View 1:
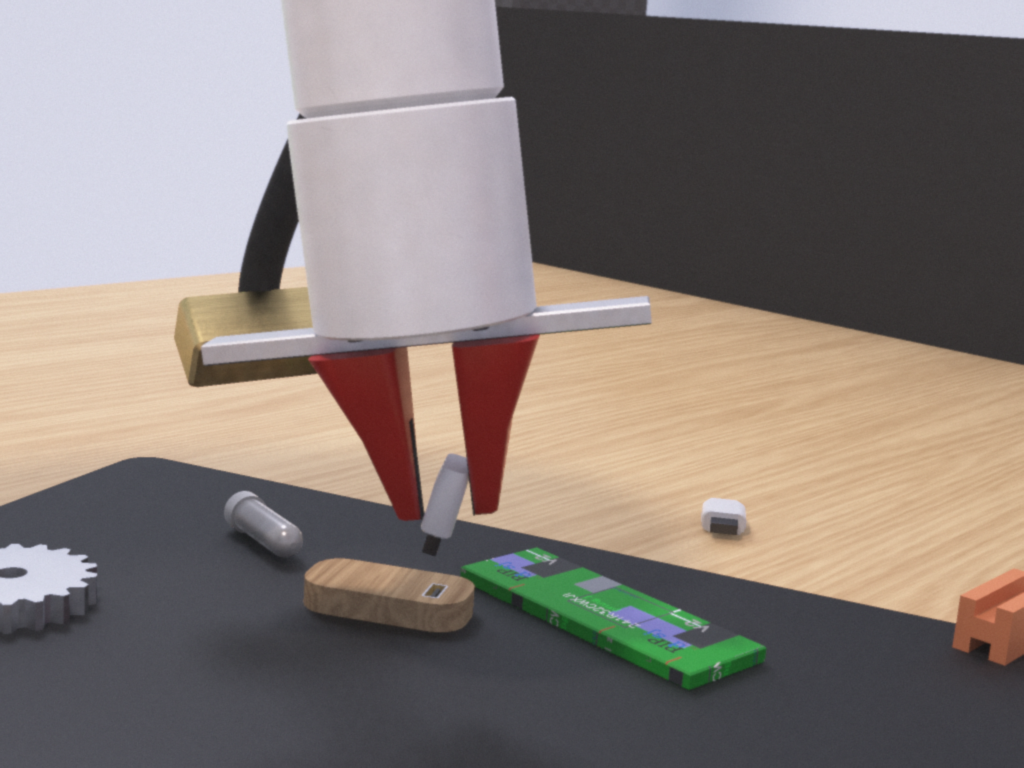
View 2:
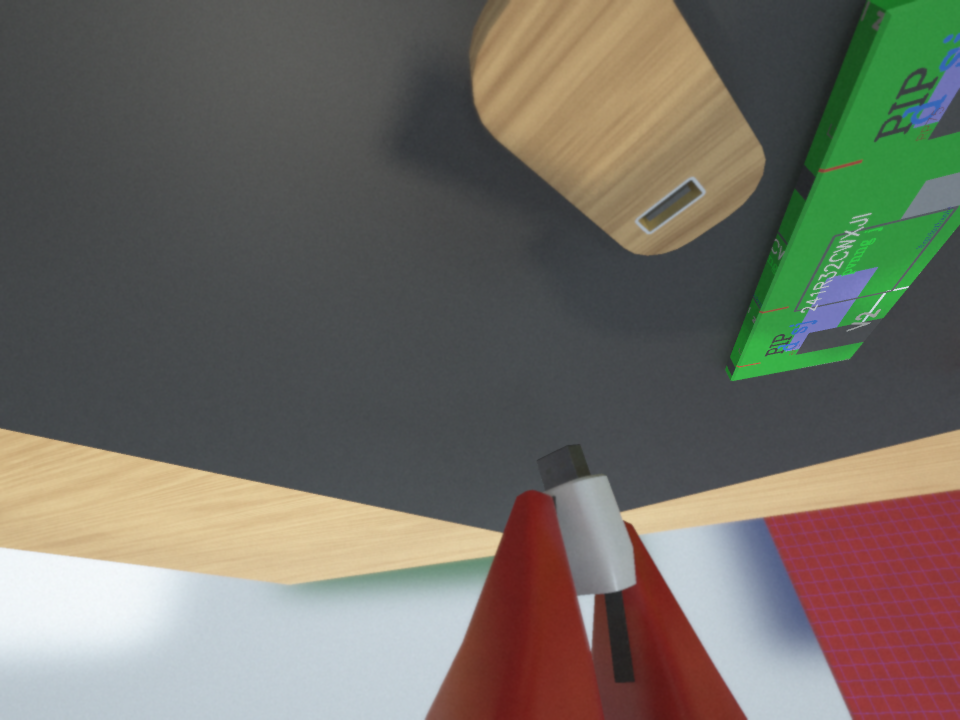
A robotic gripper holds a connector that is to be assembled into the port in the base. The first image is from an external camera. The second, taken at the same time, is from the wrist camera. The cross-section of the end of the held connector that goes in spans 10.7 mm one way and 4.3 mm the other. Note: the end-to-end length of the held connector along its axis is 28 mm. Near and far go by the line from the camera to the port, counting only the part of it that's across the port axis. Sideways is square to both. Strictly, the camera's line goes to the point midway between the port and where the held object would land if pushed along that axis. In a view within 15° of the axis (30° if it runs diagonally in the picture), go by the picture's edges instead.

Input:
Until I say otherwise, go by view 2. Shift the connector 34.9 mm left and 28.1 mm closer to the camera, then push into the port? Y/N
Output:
No. That move goes the wrong way. Swing the connector's rear end 5° left and 13° closer to the camera, pivoting on its tip. Twist it 10° clockwise, as seen from its rear end. Move the connector 34.9 mm right and 28.1 mm closer to the camera. Then slide it straight in.
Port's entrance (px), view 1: x=435, y=590
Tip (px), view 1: x=430, y=547
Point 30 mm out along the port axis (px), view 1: x=440, y=503
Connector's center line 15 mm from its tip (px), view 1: x=445, y=502
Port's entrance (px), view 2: x=669, y=207
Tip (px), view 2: x=557, y=452
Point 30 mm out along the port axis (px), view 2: x=735, y=331
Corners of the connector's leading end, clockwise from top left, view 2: x=535, y=460, x=566, y=445, x=580, y=443, x=549, y=458
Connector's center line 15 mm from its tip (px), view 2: x=580, y=522
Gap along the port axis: 31.1 mm
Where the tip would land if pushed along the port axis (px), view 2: x=537, y=341
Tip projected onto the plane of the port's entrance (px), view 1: x=425, y=646

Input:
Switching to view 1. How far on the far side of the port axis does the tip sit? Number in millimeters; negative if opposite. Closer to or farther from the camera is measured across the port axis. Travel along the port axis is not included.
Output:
-44.8

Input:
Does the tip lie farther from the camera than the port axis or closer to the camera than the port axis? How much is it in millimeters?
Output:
44.8 mm closer

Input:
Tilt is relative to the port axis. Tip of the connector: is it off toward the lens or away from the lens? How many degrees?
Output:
Away from the lens, 4°

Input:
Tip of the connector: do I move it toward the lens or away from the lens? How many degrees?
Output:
Toward the lens, 4°
